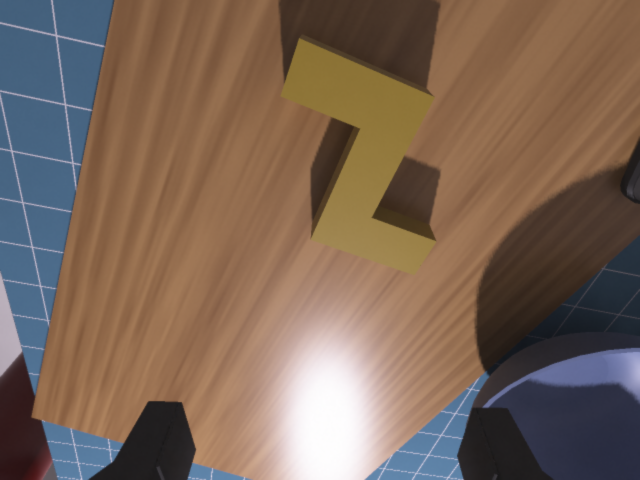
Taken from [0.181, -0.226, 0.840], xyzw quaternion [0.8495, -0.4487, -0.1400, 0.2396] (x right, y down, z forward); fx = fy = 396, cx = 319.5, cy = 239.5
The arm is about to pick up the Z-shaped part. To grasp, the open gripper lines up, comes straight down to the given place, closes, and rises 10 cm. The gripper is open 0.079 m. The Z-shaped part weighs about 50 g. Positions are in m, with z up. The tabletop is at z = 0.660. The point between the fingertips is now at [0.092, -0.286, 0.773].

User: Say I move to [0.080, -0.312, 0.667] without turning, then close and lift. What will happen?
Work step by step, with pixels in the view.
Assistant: Open fingertips: [283, 274] and [427, 276]
Their height above the table: 0.007 m
Way in: clear.
The fingers overlap it by 0.010 m from their tips.
They meet a corner or a slope.
That's too steep for friction to hold.
Answer: It slips out as the fingers close.

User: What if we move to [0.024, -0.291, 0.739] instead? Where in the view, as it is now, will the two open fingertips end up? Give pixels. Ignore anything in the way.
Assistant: [160, 432] and [338, 435]

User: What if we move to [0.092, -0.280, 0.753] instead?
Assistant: [192, 363] and [433, 367]

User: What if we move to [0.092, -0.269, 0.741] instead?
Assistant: [172, 322] and [401, 325]

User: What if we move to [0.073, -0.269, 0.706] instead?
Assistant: [183, 293] and [361, 296]

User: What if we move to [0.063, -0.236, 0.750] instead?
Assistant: [38, 352] and [272, 356]

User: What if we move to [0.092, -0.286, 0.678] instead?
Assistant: [247, 247] and [408, 248]
